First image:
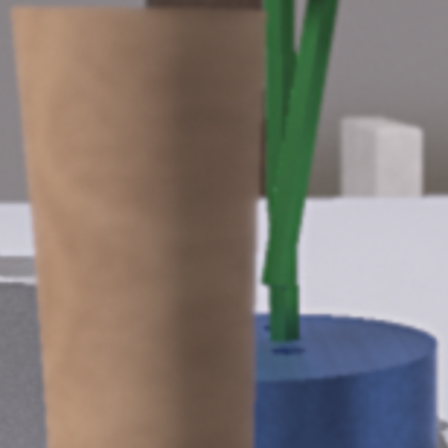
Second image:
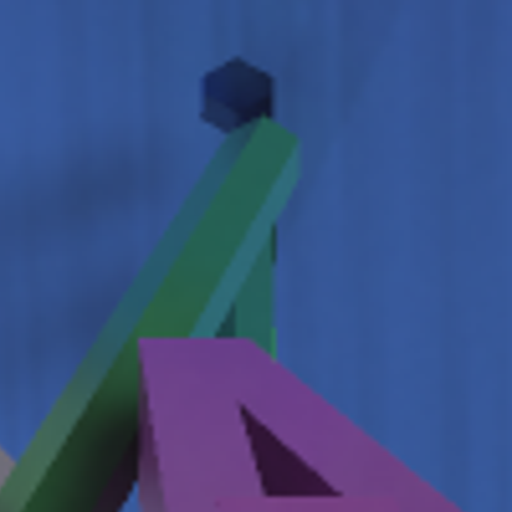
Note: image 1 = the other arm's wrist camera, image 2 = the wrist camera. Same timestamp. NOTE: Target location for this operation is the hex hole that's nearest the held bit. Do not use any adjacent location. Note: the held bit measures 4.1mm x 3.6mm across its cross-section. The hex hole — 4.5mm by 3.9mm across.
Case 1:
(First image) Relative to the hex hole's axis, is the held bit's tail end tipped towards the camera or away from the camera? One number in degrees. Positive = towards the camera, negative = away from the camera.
-1

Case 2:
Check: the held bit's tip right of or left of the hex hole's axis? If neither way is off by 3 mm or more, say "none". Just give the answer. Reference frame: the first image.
none

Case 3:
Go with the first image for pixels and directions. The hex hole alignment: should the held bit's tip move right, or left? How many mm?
right, 1.5 mm

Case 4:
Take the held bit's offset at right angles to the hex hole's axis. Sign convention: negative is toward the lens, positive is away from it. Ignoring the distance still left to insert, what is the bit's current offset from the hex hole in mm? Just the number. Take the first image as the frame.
0.6

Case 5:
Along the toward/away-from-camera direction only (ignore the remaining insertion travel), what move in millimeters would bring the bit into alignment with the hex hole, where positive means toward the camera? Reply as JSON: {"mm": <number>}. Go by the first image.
{"mm": 0.6}

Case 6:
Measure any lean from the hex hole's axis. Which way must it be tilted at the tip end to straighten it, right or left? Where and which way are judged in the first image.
right

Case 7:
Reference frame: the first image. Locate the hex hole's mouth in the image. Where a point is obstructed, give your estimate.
(289, 350)

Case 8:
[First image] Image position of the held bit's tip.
(275, 286)

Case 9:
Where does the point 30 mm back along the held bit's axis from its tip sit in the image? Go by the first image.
(317, 31)

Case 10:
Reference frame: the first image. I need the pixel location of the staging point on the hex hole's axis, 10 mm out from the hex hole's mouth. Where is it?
(287, 266)

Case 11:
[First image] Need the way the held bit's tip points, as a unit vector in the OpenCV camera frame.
[-0.18, 0.98, 0.10]

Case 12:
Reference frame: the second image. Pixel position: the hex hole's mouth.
(237, 98)

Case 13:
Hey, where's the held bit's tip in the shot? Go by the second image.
(264, 154)

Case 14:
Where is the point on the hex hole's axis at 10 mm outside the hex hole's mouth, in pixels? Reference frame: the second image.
(235, 154)

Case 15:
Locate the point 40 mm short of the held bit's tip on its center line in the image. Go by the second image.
(72, 480)

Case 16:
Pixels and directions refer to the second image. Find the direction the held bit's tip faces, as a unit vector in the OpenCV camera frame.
[0.25, -0.21, 0.94]

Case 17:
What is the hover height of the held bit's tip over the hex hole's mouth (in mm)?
7.7 mm

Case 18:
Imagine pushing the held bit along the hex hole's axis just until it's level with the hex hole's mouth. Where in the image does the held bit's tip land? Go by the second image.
(264, 110)

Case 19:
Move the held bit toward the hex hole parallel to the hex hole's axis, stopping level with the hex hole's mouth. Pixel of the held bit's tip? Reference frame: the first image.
(276, 350)

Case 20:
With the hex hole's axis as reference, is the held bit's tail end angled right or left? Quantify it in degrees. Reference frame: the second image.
left, 10°

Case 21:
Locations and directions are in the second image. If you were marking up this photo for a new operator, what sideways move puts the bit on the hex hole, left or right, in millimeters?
Left, 1.4 mm

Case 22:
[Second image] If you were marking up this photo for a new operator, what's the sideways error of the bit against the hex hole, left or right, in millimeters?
Right, 1.4 mm
